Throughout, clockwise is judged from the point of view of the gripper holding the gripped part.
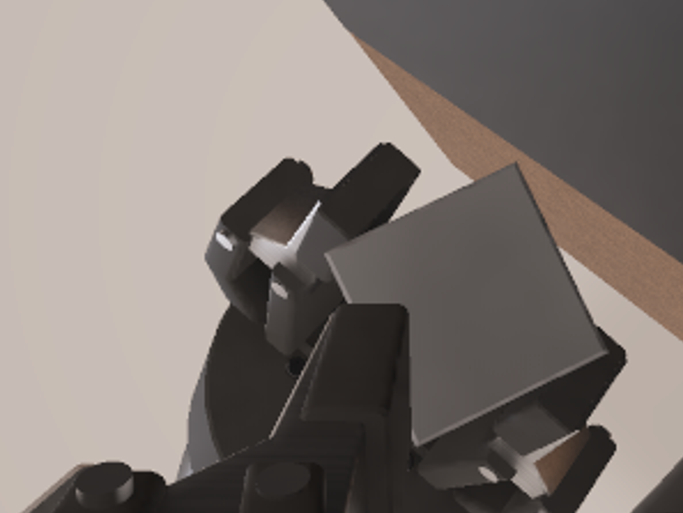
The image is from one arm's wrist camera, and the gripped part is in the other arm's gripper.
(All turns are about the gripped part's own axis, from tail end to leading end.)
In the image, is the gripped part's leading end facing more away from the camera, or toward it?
toward

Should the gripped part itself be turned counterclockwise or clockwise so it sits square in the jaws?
clockwise
